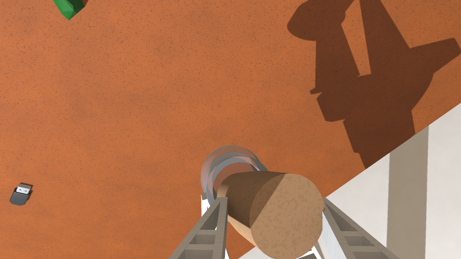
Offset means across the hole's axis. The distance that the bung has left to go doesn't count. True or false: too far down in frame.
True
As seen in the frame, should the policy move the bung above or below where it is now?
Above
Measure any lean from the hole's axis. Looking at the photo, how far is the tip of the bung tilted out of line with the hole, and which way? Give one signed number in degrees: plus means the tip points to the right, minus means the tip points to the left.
-17°
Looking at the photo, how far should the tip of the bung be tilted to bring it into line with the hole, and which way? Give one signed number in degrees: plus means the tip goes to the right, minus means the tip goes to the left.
17°
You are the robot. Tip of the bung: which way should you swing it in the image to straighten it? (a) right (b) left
a
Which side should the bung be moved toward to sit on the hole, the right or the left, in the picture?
right
